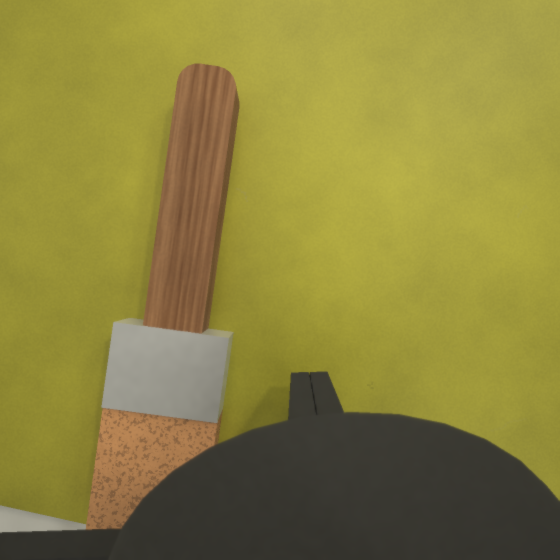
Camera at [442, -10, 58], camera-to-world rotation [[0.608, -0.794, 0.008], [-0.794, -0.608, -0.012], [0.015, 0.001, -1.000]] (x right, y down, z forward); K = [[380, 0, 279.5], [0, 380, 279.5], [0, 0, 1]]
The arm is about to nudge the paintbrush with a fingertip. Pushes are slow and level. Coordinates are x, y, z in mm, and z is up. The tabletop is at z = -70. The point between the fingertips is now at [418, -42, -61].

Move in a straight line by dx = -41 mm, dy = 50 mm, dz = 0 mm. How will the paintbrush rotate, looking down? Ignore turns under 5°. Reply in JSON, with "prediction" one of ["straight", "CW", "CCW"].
{"prediction": "CW"}
